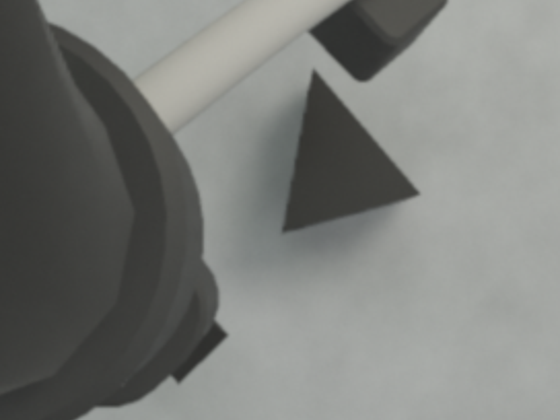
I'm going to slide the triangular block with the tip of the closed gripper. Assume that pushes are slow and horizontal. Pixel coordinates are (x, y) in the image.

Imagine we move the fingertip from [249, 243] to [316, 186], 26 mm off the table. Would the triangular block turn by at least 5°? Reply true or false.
true
